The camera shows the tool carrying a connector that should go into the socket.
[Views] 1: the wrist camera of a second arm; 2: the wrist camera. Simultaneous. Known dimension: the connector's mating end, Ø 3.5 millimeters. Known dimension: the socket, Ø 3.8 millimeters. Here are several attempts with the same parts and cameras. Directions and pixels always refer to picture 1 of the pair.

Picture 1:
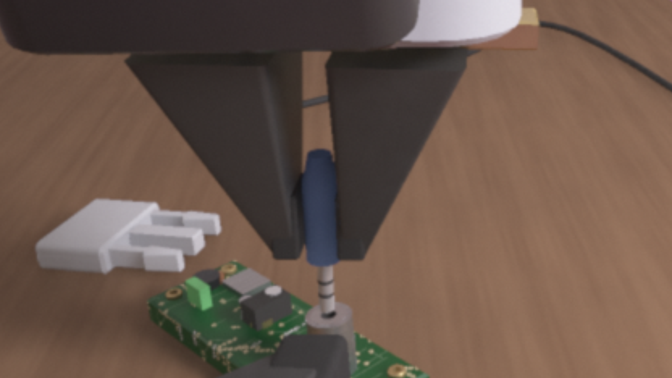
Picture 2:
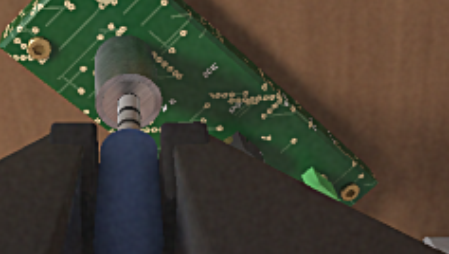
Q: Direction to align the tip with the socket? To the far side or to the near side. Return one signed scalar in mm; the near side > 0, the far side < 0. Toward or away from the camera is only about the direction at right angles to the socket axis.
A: -2

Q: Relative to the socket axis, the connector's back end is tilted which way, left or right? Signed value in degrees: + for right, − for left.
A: 3

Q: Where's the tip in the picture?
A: [326, 310]

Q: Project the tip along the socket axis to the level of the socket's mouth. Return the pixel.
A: [327, 318]

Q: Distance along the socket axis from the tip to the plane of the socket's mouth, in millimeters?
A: 2 mm

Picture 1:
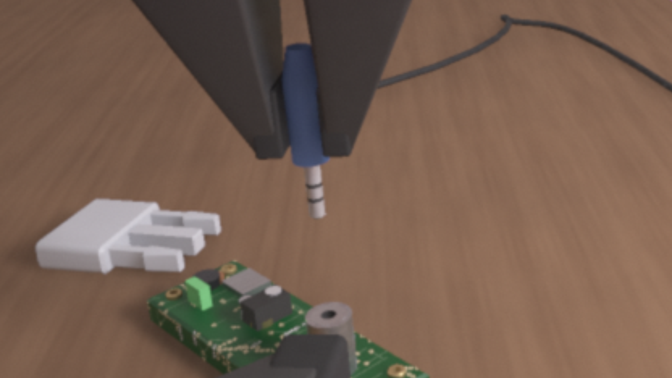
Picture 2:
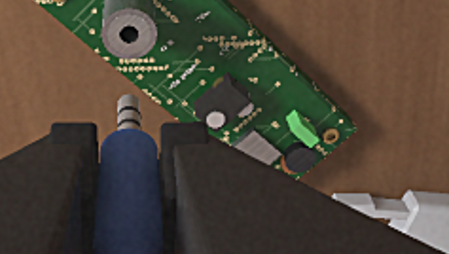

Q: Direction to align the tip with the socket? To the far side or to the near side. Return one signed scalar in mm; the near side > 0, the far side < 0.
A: 0

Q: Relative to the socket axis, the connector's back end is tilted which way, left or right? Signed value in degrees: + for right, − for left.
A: 0

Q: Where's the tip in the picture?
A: [317, 216]

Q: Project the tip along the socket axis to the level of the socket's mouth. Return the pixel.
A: [328, 314]

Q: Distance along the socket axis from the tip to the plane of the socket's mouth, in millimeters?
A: 26 mm

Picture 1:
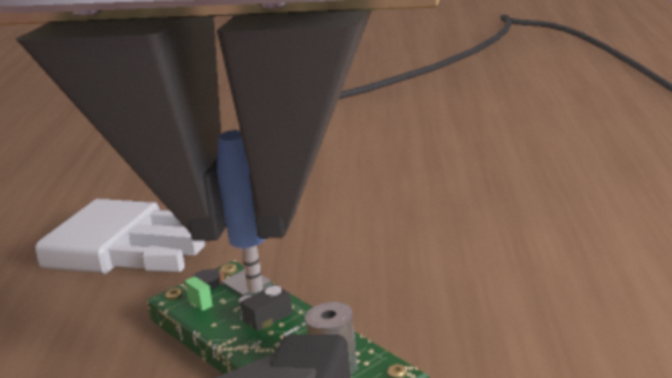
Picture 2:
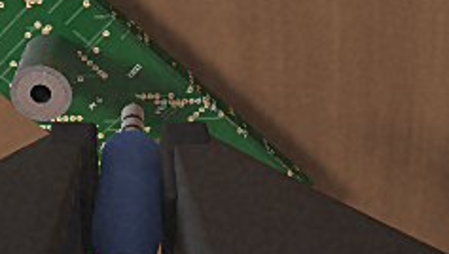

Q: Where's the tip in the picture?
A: [255, 289]

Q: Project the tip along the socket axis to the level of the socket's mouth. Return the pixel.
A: [259, 319]

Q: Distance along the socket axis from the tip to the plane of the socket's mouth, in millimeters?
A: 8 mm
